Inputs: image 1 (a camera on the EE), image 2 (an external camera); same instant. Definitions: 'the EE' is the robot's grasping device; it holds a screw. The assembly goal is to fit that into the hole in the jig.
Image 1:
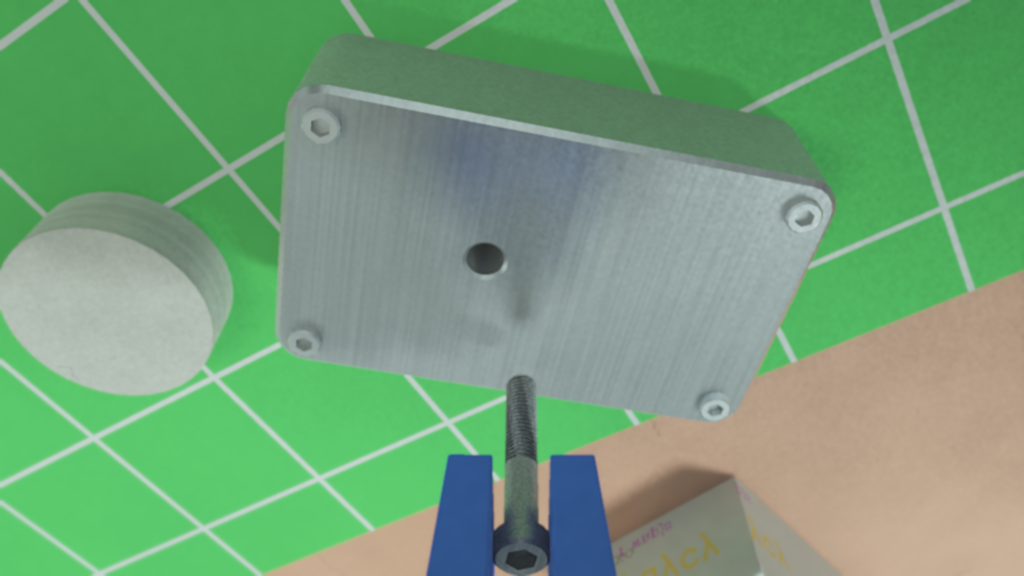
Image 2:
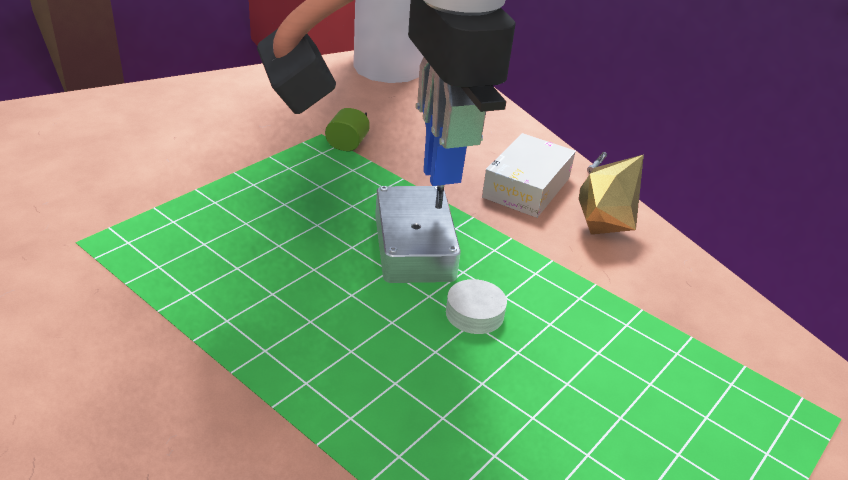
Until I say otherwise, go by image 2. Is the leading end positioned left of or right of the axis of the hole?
right
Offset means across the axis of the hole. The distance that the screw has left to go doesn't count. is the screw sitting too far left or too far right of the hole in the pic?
too far right
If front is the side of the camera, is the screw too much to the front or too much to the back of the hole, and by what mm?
Too much to the back, 12.2 mm.
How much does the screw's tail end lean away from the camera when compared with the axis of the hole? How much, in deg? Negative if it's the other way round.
0
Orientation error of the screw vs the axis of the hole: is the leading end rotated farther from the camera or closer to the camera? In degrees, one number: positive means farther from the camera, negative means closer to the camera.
0
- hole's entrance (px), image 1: [485, 261]
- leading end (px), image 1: [521, 384]
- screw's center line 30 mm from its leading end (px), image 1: [521, 534]
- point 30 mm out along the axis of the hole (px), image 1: [476, 385]
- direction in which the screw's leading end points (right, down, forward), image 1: [0.01, -0.57, 0.82]
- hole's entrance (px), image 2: [416, 226]
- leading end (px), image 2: [438, 207]
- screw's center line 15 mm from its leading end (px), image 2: [440, 189]
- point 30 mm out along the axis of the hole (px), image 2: [419, 190]
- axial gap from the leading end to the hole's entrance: 9.6 mm
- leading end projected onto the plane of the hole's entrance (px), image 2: [437, 218]
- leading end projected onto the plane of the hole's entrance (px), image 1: [521, 347]
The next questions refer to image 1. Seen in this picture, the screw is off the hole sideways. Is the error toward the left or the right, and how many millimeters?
Toward the right, 6.5 mm
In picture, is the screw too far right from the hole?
Yes
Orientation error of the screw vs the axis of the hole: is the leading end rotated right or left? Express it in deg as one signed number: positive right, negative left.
0
